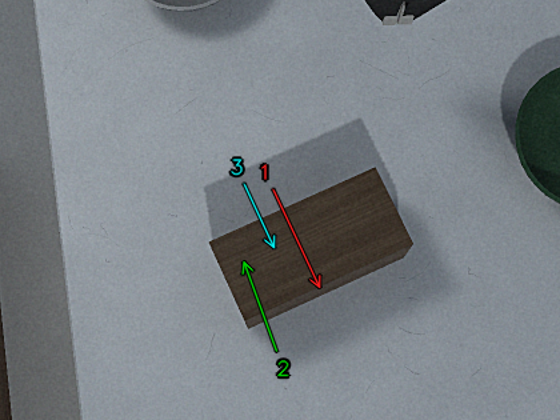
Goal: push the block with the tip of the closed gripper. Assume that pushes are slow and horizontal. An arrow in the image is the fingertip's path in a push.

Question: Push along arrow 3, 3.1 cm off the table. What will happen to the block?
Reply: It slides, and turns counterclockwise by about 15° (seen from above).
